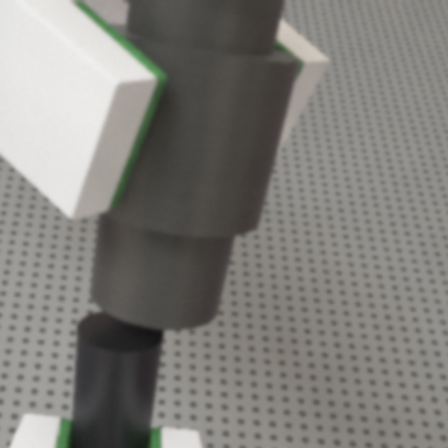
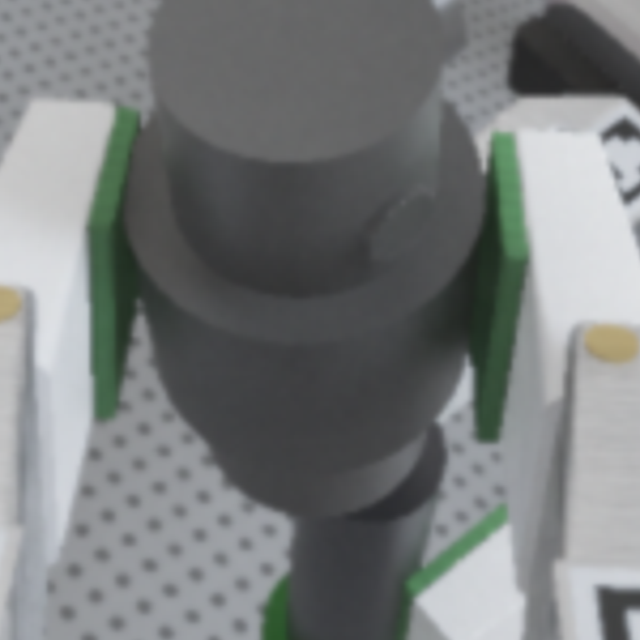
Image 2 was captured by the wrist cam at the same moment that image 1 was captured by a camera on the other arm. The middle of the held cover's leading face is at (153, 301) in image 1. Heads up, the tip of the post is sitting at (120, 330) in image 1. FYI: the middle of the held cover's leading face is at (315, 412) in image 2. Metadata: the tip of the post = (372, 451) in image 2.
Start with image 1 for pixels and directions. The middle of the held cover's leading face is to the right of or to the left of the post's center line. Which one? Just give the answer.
Right
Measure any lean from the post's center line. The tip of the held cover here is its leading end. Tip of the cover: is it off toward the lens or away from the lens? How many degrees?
Toward the lens, 3°
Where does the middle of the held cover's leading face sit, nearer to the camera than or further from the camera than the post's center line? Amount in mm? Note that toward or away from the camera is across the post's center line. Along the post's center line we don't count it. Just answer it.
4.2 mm further
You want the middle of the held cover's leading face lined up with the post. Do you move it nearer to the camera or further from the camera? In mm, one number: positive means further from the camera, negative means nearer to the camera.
-4.2
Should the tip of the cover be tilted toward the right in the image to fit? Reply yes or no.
yes
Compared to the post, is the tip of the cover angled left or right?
Left.
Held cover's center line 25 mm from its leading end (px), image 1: (175, 177)
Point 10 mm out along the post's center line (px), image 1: (124, 285)
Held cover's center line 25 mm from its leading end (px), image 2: (309, 304)
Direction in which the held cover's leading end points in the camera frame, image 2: [0.02, 0.60, 0.80]
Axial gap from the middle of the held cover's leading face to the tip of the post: 5.4 mm
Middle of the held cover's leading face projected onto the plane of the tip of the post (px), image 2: (313, 432)
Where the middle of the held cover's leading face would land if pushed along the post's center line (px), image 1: (151, 324)
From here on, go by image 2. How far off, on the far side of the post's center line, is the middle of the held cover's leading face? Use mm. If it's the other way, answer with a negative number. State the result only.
1.5
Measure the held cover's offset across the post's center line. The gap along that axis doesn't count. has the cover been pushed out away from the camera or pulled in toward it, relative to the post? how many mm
pushed out away from the camera, 1.5 mm
